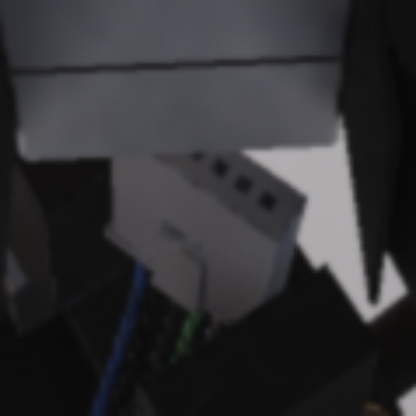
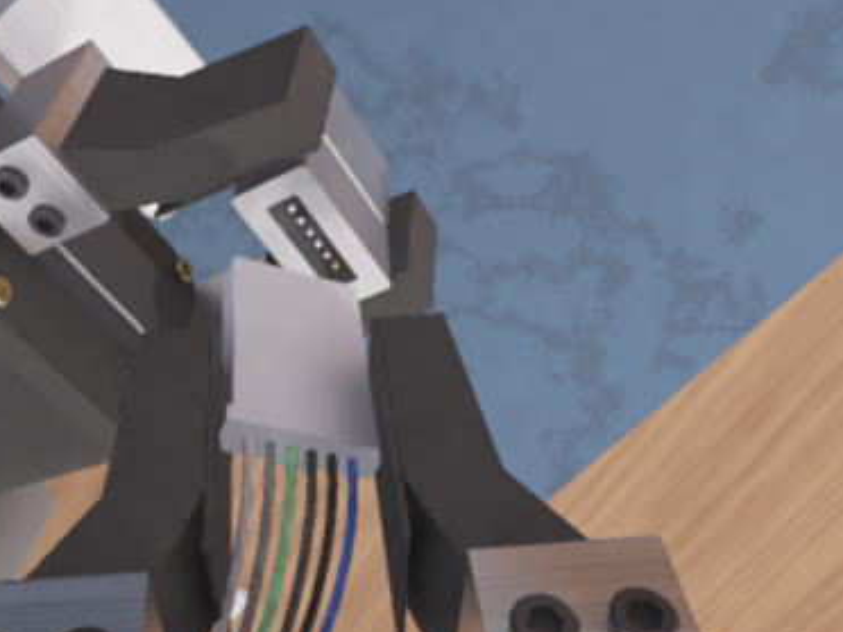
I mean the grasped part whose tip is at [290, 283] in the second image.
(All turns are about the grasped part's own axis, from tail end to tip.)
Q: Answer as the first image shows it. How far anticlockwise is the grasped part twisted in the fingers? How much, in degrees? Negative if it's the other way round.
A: 23.2
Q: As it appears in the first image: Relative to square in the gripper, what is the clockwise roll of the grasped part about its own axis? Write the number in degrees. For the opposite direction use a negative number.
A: -23.2
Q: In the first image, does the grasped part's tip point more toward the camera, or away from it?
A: Toward
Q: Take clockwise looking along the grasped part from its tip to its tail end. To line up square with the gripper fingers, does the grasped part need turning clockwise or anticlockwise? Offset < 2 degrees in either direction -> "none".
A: Clockwise
